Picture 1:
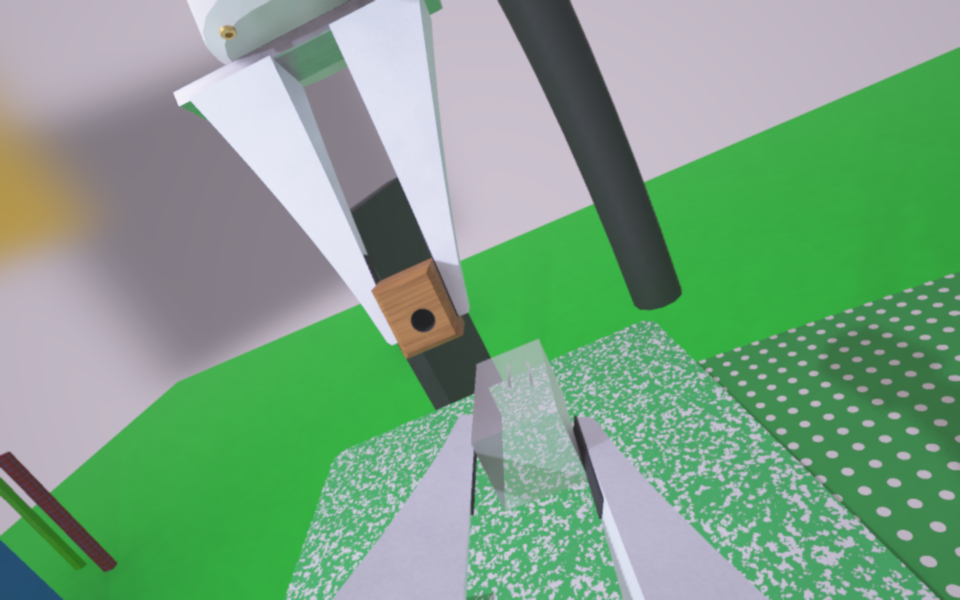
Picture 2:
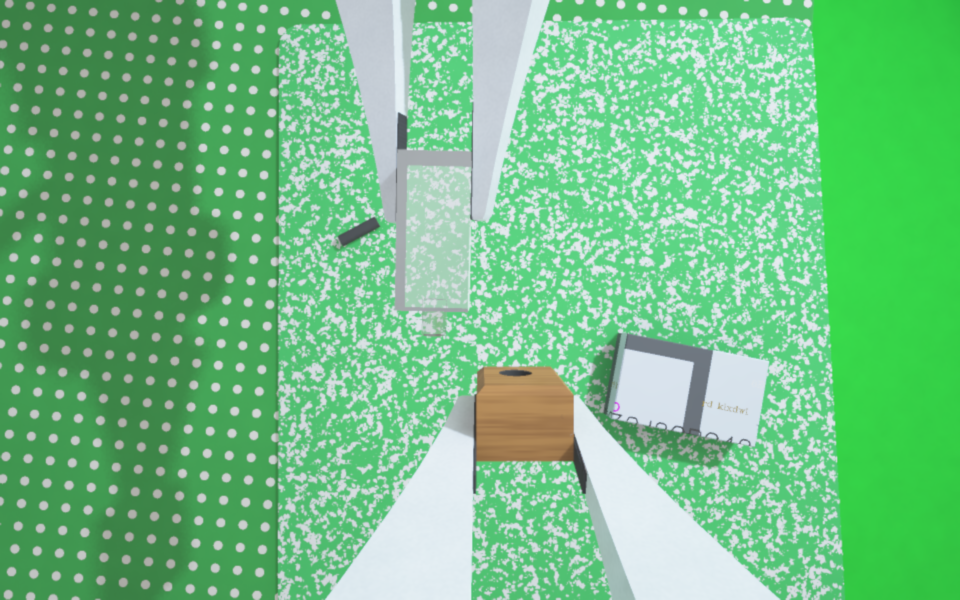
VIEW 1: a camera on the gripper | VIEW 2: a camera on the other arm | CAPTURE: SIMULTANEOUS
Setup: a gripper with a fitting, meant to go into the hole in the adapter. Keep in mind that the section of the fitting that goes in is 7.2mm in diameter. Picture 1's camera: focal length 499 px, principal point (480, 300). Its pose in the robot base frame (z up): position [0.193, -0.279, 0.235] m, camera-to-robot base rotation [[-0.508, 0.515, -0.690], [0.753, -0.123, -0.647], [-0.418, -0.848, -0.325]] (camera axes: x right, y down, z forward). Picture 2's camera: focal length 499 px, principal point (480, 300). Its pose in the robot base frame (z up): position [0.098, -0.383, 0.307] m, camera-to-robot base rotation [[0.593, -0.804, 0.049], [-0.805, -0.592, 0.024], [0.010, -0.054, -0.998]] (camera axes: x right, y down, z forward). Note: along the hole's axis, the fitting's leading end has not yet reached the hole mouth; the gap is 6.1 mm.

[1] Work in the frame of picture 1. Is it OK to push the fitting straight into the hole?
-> Not yet. Shift the fitting 31.6 mm to the left and 11.4 mm toward the viewer. Then push it straight in.
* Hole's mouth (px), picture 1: (423, 320)
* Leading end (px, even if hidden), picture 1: (518, 368)
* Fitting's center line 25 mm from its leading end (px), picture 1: (523, 405)
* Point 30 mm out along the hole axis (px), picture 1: (409, 353)
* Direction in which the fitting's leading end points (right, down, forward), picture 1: [0.02, -0.27, 0.96]
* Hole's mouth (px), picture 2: (515, 372)
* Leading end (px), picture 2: (433, 335)
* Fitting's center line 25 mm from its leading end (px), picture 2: (435, 249)
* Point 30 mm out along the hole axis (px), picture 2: (515, 249)
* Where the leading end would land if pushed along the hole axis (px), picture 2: (433, 355)
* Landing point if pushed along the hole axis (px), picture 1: (517, 361)
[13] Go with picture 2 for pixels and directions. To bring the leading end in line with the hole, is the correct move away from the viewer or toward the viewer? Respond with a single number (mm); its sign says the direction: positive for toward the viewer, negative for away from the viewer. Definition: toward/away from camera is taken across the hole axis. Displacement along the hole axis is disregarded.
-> 25.6
